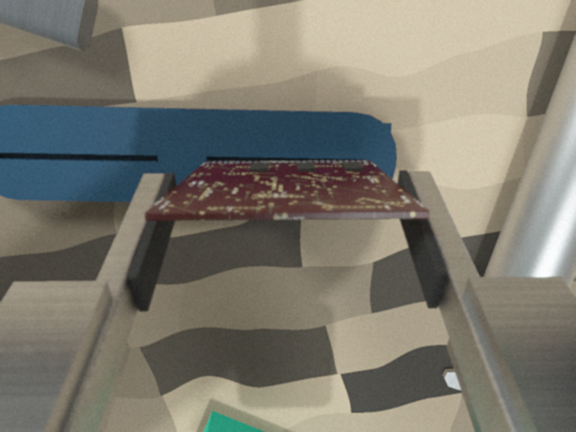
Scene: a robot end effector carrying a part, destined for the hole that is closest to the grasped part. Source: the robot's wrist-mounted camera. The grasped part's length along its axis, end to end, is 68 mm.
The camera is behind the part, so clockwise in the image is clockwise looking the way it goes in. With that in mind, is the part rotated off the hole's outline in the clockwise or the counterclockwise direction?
It's rotated off in the counterclockwise direction.
